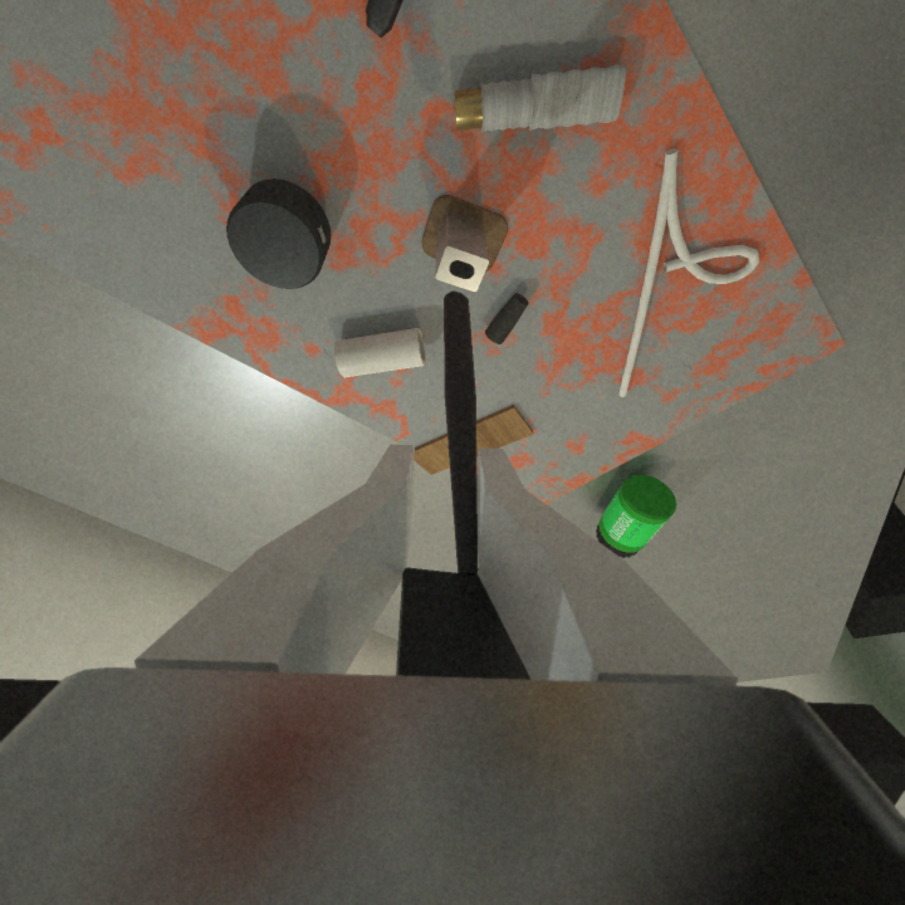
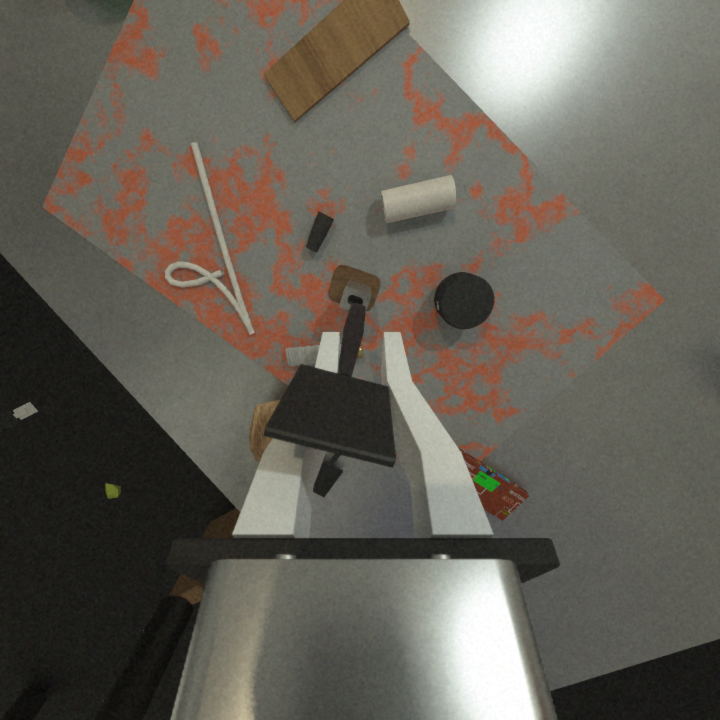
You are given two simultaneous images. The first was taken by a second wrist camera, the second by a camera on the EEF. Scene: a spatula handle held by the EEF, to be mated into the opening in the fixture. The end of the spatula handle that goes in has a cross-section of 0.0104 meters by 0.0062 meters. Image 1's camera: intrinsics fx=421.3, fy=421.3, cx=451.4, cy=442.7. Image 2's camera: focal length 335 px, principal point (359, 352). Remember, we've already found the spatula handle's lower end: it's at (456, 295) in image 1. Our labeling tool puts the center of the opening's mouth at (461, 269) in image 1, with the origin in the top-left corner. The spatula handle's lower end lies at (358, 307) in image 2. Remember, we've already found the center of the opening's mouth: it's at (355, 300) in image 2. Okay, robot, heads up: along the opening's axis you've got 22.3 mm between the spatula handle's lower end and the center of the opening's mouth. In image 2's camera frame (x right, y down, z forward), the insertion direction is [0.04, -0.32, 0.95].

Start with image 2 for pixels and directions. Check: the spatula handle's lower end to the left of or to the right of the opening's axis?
Right
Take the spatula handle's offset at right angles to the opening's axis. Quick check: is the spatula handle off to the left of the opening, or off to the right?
It's off to the right.
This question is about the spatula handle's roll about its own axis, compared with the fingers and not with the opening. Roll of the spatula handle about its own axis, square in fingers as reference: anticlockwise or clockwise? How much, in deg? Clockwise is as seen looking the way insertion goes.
Clockwise, 15°
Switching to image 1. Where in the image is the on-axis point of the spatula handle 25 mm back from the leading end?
(457, 331)
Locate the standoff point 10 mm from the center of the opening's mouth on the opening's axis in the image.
(462, 281)
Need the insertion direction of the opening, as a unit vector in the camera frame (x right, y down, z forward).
[-0.02, -0.76, 0.65]
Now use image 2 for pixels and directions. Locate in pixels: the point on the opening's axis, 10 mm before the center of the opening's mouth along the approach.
(354, 303)
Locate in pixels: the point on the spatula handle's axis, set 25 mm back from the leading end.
(356, 315)
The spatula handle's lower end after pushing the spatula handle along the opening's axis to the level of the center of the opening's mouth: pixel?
(359, 301)
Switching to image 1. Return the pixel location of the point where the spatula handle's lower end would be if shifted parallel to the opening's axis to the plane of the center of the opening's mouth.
(455, 269)
